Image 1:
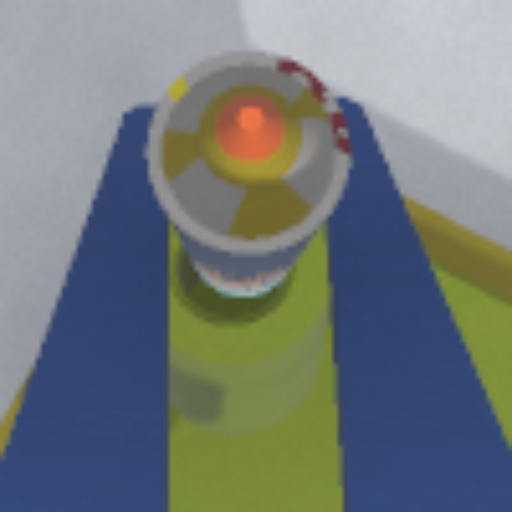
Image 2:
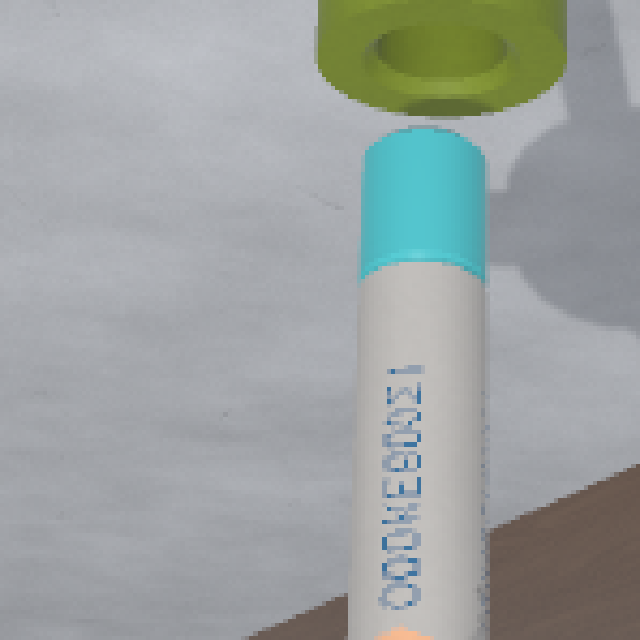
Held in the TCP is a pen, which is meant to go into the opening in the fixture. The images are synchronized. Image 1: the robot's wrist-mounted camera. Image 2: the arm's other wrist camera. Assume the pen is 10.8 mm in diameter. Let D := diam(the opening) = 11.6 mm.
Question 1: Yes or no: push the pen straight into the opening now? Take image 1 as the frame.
No. Swing the pen's tail end 9 deg up in the image, pivoting on its leading end. Shift the pen 1.4 mm left. Then guide it straight in.
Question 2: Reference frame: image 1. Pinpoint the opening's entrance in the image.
[230, 261]
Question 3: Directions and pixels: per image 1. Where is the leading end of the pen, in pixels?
[243, 244]
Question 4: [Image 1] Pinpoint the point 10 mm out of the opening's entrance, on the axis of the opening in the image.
[229, 242]
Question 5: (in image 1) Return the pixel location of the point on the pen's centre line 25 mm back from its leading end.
[243, 233]
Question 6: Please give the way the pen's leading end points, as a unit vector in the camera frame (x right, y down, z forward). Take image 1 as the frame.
[-0.01, 0.03, 1.00]
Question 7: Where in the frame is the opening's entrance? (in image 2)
[441, 61]
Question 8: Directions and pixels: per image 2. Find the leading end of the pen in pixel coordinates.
[424, 155]
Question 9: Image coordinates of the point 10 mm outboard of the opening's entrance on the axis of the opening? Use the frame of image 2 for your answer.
[440, 166]
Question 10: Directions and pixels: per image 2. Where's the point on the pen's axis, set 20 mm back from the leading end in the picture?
[421, 359]
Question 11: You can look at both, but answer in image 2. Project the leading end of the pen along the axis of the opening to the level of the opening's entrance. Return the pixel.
[425, 61]
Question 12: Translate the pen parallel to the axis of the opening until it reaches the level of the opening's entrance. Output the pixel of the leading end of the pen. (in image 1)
[243, 260]
